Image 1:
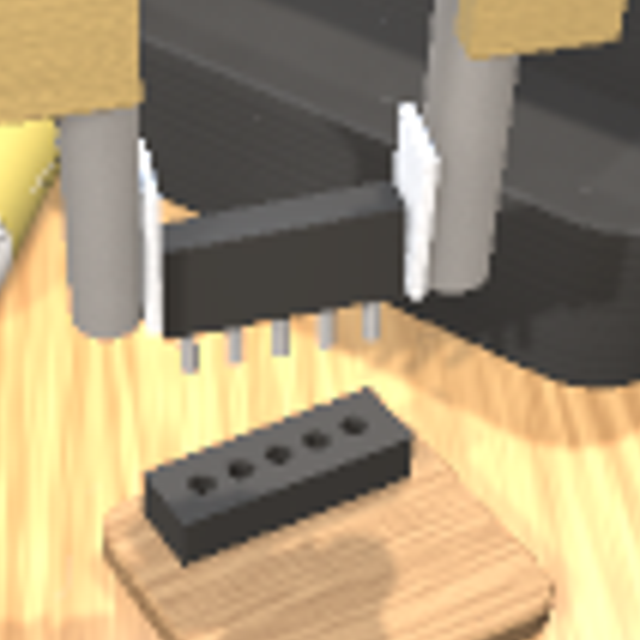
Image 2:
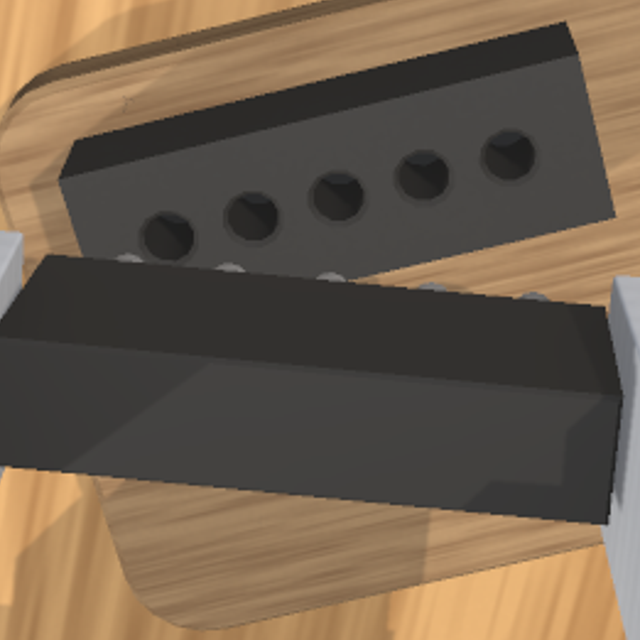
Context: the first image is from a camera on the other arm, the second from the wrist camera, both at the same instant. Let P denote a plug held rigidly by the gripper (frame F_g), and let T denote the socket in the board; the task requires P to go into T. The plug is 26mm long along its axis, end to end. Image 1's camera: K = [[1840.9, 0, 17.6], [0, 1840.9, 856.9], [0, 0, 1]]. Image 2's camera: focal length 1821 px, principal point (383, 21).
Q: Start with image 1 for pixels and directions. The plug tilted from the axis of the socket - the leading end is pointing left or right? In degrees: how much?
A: right, 5 deg
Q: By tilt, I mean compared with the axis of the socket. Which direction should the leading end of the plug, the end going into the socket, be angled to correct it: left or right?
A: left
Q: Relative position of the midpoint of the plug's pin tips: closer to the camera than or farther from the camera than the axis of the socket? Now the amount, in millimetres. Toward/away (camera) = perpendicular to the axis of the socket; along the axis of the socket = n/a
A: farther, 1 mm
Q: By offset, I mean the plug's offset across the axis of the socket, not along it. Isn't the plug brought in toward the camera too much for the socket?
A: No
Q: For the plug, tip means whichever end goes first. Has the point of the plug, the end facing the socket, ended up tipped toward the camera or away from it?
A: Toward the camera
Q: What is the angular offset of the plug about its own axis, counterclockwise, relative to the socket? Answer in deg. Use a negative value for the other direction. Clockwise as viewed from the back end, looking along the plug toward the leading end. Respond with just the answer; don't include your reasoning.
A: -19
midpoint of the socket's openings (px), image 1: (278, 453)
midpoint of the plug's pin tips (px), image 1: (281, 352)
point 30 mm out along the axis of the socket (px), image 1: (287, 319)
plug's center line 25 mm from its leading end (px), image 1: (276, 223)
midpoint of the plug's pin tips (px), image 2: (329, 291)
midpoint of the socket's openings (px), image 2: (338, 199)
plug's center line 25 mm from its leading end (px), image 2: (301, 424)
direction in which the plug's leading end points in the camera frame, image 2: [0.05, -0.20, 0.98]
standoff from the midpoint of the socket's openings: 22 mm
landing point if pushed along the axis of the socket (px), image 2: (333, 187)
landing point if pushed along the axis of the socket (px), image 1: (274, 450)
